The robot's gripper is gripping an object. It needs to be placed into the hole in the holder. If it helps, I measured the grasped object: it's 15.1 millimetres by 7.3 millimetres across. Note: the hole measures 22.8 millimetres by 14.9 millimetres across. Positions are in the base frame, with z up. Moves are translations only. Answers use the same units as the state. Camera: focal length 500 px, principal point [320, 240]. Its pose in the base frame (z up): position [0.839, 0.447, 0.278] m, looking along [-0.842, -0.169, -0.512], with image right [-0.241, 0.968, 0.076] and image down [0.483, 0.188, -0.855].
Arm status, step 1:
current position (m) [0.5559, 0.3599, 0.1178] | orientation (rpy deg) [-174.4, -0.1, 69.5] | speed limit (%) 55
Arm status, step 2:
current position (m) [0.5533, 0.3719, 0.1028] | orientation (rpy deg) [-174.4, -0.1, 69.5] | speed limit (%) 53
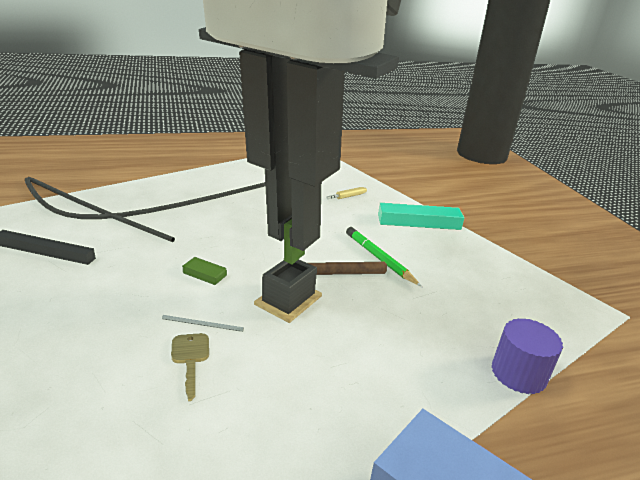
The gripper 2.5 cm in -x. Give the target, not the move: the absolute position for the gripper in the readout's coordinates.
[0.5283, 0.3719, 0.1028]
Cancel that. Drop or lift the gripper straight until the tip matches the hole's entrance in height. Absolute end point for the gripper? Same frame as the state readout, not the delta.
[0.5533, 0.3719, 0.0953]
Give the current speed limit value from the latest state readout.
53%
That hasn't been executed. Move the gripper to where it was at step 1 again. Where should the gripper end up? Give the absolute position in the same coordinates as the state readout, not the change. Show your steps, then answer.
Now at [0.5533, 0.3719, 0.1028]
Move by [0.0026, -0.0120, 0.0150]
x: 0.5533 + 0.0026 = 0.5559
y: 0.3719 - 0.0120 = 0.3599
z: 0.1028 + 0.0150 = 0.1178
Answer: [0.5559, 0.3599, 0.1178]
